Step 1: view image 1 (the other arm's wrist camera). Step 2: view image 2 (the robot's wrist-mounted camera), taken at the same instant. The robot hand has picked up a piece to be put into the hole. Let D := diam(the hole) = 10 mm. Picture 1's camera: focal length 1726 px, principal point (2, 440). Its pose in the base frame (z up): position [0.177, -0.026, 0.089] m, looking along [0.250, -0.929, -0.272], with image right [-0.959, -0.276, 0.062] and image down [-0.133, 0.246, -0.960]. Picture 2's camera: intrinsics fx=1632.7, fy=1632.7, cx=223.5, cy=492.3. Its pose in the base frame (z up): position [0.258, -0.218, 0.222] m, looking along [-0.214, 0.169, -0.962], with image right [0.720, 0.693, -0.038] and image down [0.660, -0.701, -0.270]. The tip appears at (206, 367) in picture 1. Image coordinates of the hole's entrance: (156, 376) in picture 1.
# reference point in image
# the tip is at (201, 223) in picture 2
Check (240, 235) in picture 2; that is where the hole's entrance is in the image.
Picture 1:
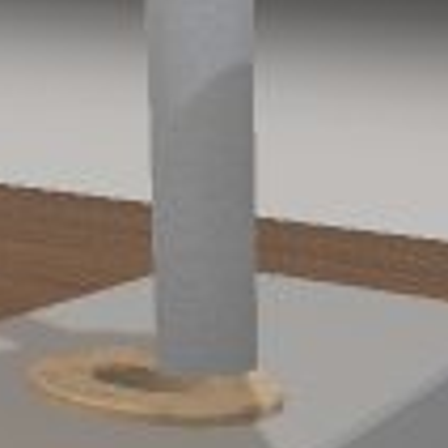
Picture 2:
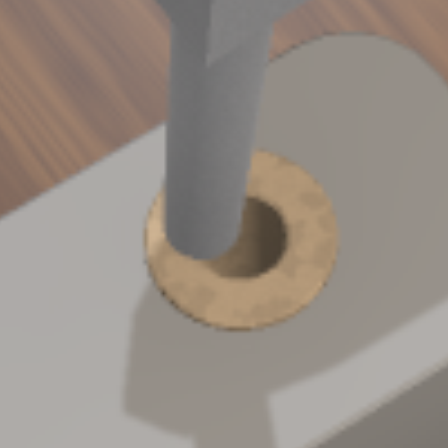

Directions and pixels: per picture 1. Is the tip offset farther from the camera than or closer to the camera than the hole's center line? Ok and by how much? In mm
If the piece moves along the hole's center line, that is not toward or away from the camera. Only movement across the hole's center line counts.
Farther, 1.6 mm
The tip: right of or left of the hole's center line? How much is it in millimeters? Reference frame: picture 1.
Right, 4.1 mm
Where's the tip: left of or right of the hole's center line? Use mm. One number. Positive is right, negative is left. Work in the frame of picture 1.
4.1
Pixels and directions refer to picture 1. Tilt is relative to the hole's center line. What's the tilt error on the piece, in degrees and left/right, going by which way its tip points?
7° right
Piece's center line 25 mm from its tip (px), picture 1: (200, 63)
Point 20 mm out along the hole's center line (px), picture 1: (177, 135)
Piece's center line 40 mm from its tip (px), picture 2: (219, 55)
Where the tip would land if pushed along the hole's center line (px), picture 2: (201, 226)
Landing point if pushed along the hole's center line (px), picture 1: (206, 377)
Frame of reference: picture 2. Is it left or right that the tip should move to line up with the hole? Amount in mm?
Right, 4.2 mm
